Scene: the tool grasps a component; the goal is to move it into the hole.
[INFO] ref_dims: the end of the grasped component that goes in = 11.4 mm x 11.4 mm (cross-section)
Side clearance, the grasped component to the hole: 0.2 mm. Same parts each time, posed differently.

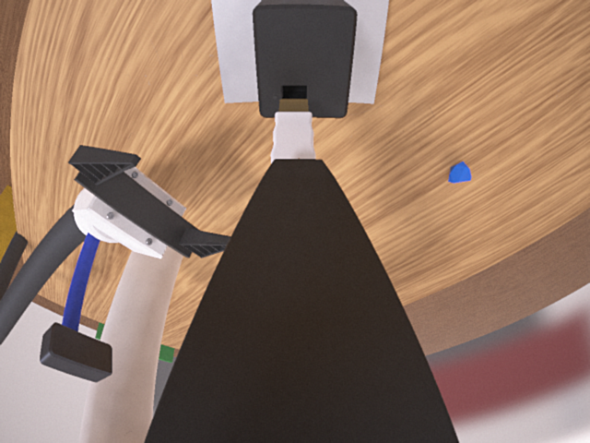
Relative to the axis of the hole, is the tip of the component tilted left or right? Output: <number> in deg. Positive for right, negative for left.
0
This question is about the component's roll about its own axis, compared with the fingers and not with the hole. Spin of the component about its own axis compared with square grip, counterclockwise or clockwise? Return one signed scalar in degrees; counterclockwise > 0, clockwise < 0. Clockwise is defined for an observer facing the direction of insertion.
0
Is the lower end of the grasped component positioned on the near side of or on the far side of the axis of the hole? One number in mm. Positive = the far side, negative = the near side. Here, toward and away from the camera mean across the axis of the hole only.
0.0
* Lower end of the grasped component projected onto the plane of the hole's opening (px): [293, 96]
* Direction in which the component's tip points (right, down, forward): [0.00, -0.77, 0.64]

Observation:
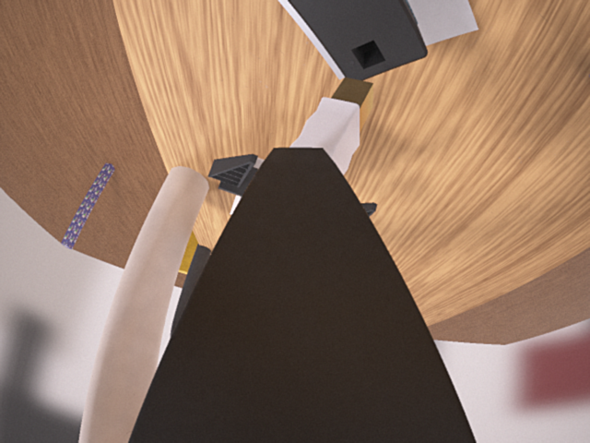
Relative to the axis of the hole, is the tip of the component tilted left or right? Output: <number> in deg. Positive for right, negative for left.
16
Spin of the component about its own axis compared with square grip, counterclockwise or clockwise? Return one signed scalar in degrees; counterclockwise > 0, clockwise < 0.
3
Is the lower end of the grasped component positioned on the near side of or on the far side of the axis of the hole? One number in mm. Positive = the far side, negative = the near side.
2.0
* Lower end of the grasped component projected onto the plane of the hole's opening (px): [361, 58]
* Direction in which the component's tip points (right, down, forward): [0.45, -0.82, 0.36]
